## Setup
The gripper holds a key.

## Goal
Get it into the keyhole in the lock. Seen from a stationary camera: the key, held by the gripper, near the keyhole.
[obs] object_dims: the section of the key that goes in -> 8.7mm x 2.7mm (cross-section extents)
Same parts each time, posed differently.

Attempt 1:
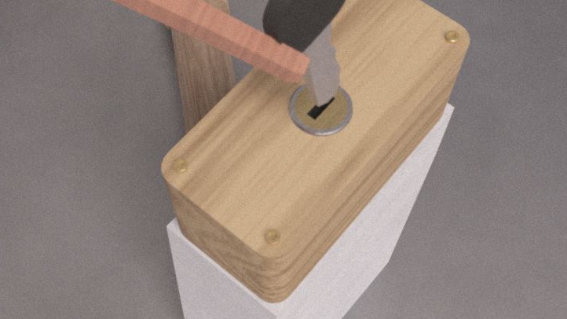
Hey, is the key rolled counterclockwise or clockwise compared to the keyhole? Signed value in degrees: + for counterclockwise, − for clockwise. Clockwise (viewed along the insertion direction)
-2.3
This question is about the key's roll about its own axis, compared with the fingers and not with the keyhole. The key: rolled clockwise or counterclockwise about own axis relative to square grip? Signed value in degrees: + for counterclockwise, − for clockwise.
-23.0
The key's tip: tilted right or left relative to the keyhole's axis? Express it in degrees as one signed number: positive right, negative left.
6.8
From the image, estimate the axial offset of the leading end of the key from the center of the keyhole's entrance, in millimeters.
21.7

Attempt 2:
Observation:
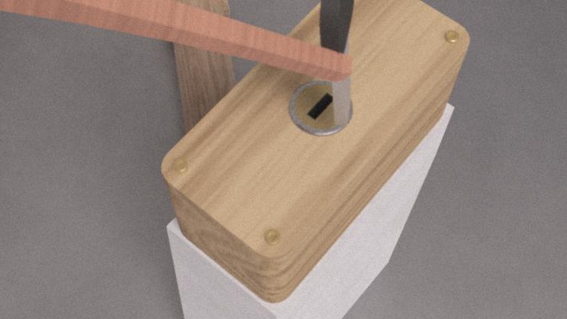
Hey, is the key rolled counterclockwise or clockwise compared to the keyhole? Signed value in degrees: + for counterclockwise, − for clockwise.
27.5
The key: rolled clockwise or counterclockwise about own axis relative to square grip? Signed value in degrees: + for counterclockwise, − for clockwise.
-6.6
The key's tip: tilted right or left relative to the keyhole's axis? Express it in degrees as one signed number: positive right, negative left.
5.6
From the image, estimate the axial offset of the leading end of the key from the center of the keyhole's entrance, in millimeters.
10.2

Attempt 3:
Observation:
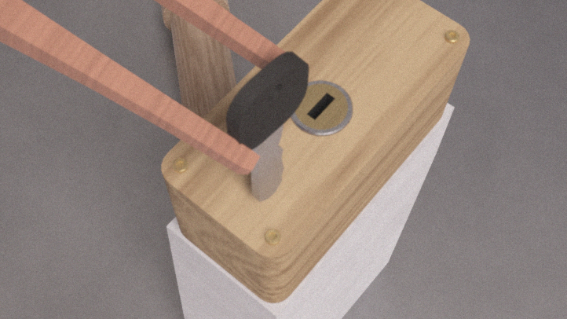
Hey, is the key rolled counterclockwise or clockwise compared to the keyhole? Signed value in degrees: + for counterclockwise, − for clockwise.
-4.2
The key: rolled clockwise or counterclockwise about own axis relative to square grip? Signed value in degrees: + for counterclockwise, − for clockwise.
-17.6
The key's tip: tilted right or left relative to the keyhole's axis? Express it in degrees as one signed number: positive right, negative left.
-0.9
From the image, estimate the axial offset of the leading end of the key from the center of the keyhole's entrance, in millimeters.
0.2

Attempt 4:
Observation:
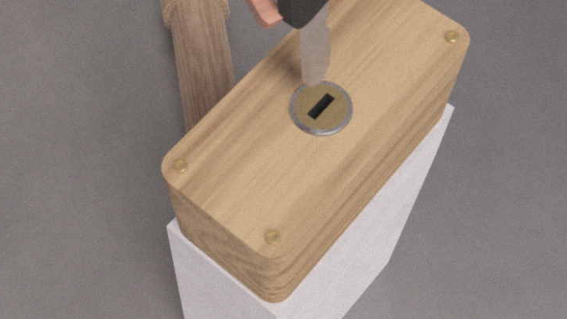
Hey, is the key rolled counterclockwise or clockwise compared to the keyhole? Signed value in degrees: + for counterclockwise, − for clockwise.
1.5
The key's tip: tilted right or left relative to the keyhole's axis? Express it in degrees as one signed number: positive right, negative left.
2.8
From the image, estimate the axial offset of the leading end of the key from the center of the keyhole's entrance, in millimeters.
10.7

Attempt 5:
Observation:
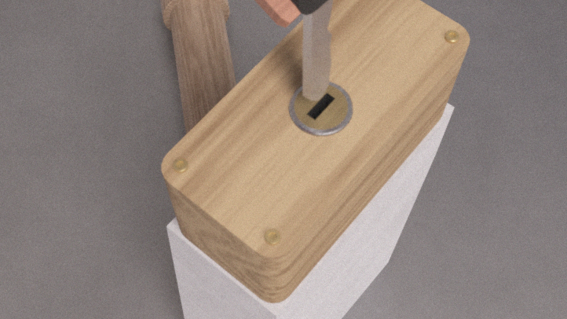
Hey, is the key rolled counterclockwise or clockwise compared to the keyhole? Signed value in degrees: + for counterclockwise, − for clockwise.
-0.2
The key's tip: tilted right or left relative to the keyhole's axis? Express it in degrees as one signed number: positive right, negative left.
2.0
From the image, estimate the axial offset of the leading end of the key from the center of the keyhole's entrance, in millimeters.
3.6

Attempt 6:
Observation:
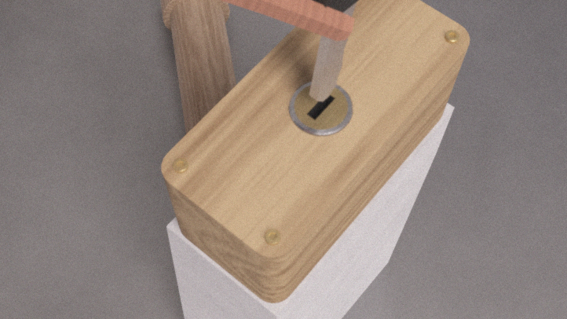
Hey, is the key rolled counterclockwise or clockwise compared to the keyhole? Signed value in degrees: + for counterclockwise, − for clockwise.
-2.6
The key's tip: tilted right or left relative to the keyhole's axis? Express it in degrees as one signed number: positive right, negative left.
-4.7
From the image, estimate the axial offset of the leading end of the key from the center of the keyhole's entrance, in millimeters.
5.3

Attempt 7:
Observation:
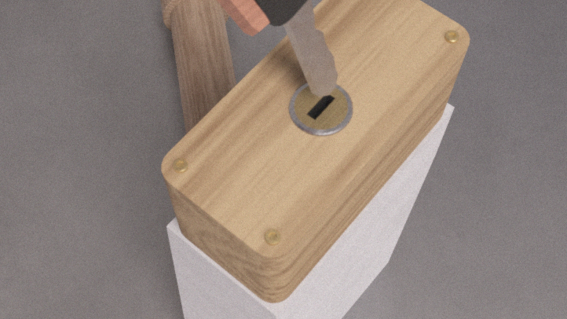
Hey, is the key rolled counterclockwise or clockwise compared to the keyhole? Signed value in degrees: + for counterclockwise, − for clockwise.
0.0
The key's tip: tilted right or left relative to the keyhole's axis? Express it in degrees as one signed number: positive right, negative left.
16.2
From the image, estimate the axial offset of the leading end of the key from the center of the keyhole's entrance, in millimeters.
5.9

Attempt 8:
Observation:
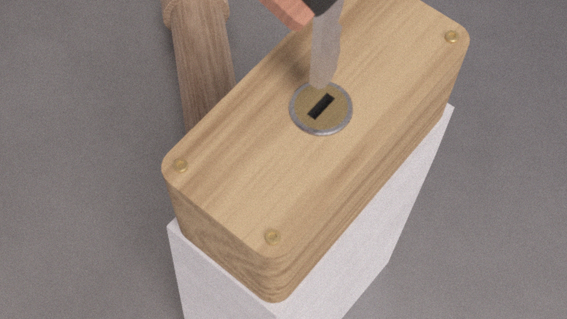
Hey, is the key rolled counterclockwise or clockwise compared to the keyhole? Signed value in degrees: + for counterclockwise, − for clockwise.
0.0
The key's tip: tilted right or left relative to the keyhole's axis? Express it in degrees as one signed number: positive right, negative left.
0.0
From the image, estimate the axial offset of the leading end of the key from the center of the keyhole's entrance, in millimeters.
11.9
